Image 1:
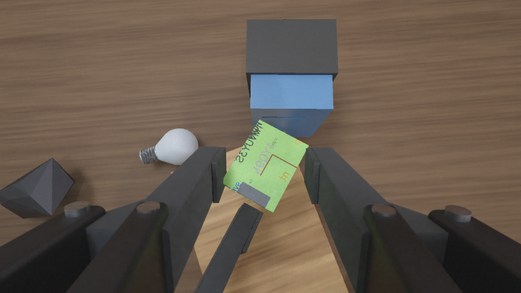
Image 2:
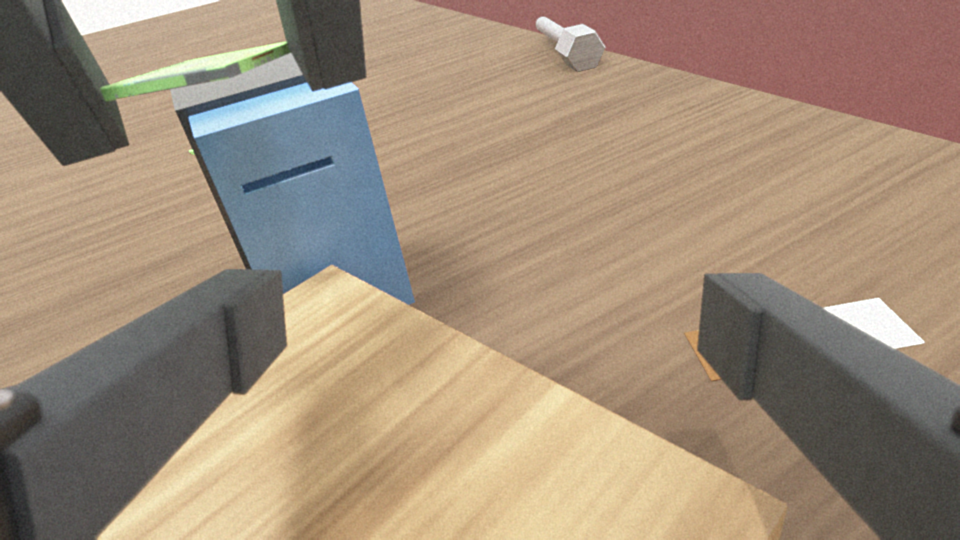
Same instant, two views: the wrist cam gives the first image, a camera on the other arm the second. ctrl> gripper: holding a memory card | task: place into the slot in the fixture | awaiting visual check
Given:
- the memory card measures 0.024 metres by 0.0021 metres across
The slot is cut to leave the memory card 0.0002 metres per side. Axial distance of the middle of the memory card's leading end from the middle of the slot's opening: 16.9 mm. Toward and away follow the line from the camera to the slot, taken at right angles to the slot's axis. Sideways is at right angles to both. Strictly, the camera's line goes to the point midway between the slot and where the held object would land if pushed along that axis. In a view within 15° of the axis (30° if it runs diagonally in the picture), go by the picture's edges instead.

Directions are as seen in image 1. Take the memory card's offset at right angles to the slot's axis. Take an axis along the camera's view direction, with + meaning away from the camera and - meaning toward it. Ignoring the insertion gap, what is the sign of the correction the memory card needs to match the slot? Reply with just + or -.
+

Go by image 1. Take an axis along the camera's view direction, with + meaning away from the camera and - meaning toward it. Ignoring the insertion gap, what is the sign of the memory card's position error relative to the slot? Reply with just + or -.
-

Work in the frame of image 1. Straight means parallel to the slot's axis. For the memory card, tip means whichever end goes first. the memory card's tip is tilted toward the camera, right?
no

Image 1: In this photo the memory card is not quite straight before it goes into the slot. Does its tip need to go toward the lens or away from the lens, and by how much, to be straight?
Toward the lens, 12°

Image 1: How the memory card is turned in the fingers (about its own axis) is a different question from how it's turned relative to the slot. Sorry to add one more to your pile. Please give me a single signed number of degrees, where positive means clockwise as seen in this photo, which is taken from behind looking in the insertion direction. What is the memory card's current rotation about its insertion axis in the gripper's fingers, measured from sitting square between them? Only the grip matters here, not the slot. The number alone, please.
3

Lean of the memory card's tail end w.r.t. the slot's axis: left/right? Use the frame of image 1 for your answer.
left
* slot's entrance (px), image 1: (283, 117)
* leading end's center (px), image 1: (283, 133)
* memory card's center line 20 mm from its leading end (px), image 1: (261, 172)
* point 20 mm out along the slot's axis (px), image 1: (283, 152)
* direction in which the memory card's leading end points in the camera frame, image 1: [0.49, -0.82, 0.29]
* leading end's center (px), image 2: (240, 56)
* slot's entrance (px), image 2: (288, 174)
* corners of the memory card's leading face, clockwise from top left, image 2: (186, 60), (292, 40), (295, 51), (190, 71)
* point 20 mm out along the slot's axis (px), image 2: (305, 203)
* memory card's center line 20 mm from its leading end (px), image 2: (195, 72)
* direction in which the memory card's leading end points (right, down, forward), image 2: [0.07, -0.45, 0.89]
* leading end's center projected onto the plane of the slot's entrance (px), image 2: (230, 41)
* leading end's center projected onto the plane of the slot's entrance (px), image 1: (283, 95)
